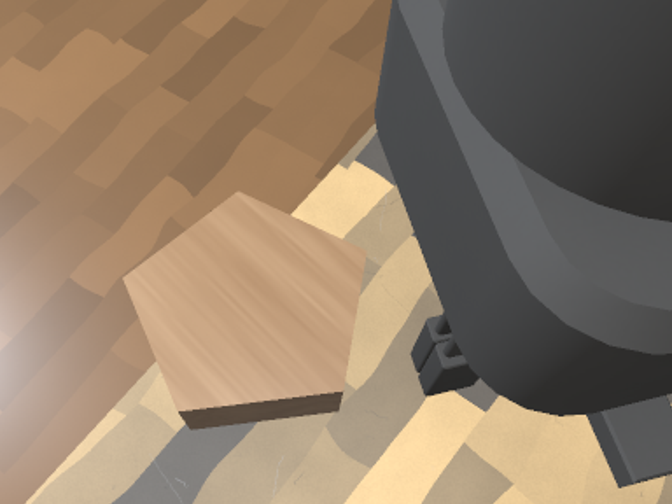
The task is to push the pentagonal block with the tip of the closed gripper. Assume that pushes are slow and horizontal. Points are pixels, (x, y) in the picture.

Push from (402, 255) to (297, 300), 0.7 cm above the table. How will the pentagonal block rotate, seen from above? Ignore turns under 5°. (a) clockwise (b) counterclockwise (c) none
c
